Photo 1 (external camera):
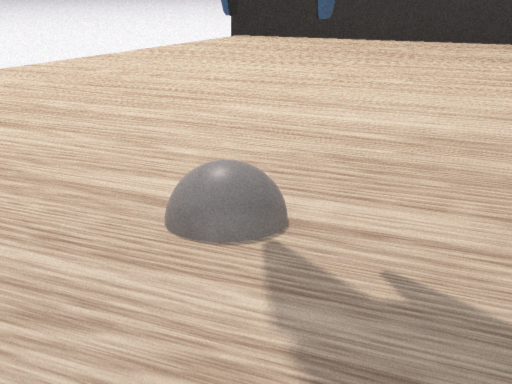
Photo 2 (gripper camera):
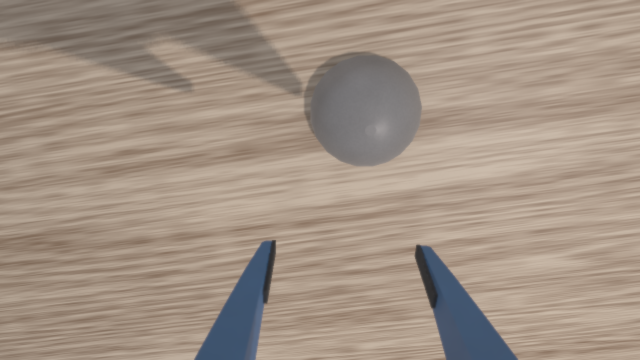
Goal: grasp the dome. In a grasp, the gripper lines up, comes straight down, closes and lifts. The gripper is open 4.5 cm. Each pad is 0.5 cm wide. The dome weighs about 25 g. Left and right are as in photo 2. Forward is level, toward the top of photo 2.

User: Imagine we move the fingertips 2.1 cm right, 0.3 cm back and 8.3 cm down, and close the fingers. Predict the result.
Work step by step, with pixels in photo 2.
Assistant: Open fingertips: (334, 154) and (423, 157)
Their height above the table: 0.5 cm
Way in: a finger hits the dome at (335, 156).
Answer: A finger hits the dome on the way in.

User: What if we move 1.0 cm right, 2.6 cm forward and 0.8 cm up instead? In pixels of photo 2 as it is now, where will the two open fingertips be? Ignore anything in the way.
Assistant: (304, 184) and (466, 189)

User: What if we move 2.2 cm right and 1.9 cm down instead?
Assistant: (343, 215) and (466, 219)

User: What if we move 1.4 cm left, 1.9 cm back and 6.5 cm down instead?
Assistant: (263, 198) and (355, 201)

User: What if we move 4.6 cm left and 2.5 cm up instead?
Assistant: (95, 300) and (263, 305)
